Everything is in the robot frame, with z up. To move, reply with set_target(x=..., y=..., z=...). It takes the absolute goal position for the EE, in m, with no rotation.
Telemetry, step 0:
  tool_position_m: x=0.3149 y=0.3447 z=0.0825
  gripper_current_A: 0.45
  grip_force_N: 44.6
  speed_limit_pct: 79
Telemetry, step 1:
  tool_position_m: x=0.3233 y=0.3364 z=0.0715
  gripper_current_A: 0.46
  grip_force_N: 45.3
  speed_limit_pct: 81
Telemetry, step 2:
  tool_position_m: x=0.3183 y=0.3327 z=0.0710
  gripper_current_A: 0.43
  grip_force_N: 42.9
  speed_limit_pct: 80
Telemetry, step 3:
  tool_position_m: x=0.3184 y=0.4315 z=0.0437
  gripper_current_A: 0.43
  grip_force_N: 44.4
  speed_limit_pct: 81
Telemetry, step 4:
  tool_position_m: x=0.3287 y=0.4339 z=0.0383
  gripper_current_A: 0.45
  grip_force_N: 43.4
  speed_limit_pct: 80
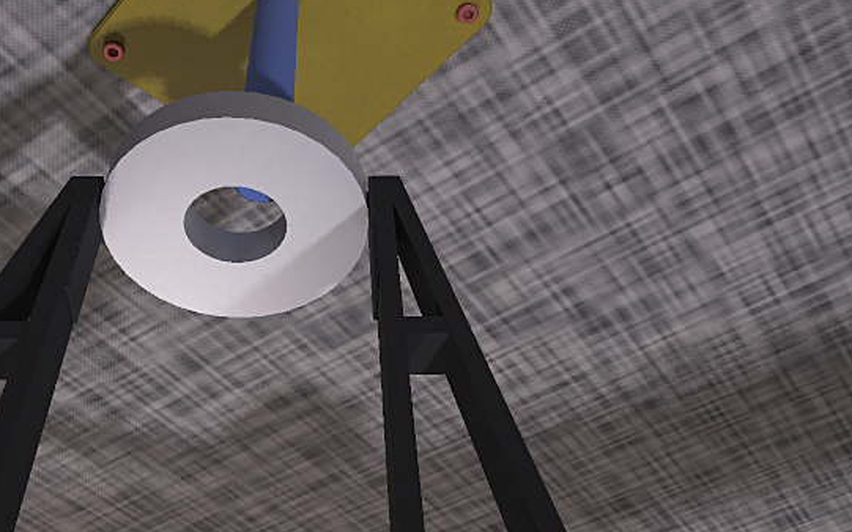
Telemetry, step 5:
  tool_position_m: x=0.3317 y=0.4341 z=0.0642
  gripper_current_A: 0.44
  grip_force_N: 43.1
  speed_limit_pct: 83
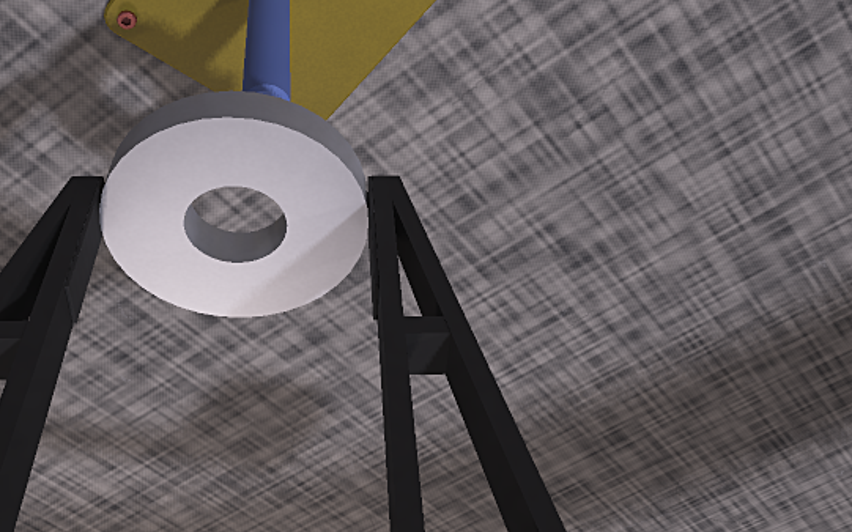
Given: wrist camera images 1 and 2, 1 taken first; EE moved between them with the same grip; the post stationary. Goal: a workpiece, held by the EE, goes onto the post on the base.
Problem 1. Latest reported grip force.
43.1 N

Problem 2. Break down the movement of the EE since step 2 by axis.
x=0.0134 y=0.1014 z=-0.0068

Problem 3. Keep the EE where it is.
set_target(x=0.3317, y=0.4341, z=0.0642)
